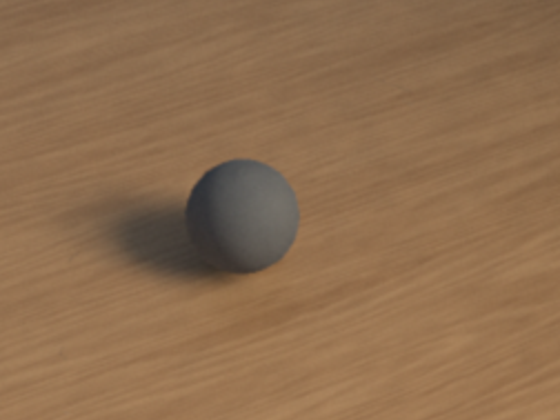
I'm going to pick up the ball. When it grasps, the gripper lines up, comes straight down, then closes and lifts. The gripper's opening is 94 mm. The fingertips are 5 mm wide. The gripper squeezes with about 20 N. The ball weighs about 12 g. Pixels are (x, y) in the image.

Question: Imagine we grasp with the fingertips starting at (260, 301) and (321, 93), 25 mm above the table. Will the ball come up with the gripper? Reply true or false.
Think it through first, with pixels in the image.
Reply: Way in: clear.
The fingers overlap it by 4 mm from their tips.
They only catch its edge, so the first finger pushes it aside.
Answer: false
